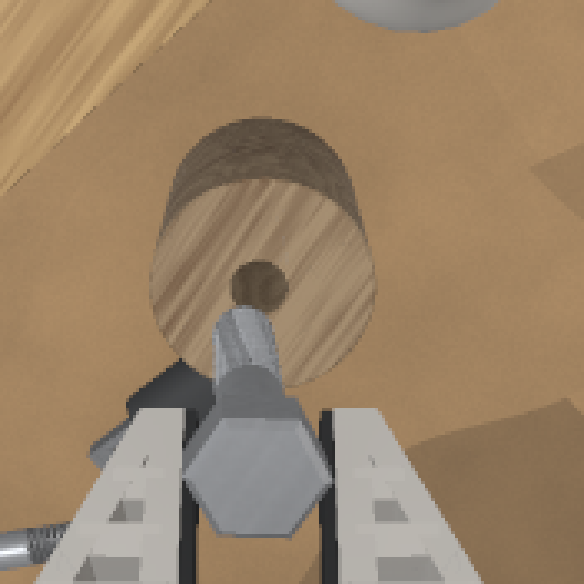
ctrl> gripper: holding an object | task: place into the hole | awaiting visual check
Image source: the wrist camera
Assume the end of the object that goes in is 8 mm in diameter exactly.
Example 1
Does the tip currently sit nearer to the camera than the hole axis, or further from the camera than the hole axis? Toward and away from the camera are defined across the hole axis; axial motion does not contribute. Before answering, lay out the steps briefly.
Tip at (243, 333), hole at (259, 287)
Gap along the axis ≈ 23.9 mm
Pushed straight in, it lands at (245, 271)
Its miss has a component of 16.1 px nearer to the camera
Scale that way ≈ 6.35 px/mm
Offset = 16.1 / 6.35 = 2.5 mm
Final answer: Nearer

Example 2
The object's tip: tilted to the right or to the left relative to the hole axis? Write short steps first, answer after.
Tip at (243, 333)
30 mm back along its center line: (252, 424)
If it were straight, that would be at (240, 443)
The difference has a component of 12.2 px to the right
At about 9.48 px/mm, that's 12.2 / 9.48 = 1.3 mm
Its rear end leans asin(1.3 / 30) = 2° that way, so its tip points to the left
Final answer: Left

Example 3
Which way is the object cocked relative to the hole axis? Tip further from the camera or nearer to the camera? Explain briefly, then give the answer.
Tip at (243, 333)
30 mm back along its center line: (252, 424)
If it were straight, that would be at (240, 443)
The difference has a component of 18.5 px nearer to the camera
At about 8.4 px/mm, that's 18.5 / 8.4 = 2.2 mm
Its rear end leans asin(2.2 / 30) = 4° that way, so its tip points further from the camera
Final answer: Further

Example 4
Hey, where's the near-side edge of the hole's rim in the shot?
(259, 260)

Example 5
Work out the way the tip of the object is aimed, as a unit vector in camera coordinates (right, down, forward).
[-0.04, -0.33, 0.94]

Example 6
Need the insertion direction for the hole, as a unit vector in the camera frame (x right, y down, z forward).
[0.00, -0.40, 0.92]

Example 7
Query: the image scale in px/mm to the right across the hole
6.7

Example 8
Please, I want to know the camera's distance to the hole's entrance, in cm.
17.6 cm
